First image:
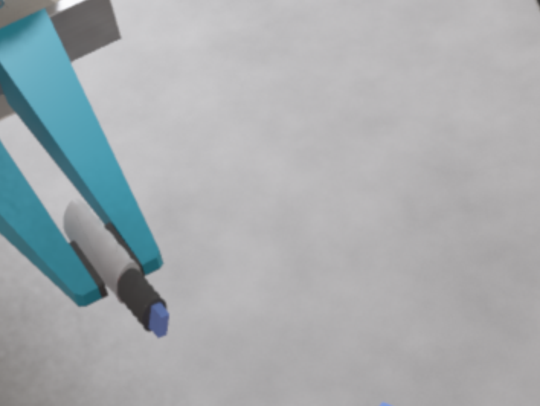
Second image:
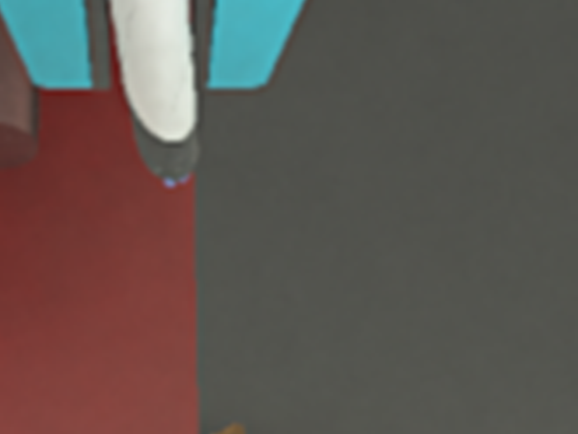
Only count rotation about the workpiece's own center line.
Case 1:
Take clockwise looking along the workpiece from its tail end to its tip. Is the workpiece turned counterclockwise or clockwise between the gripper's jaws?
counterclockwise

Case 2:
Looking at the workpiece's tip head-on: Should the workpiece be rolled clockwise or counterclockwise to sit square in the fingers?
counterclockwise
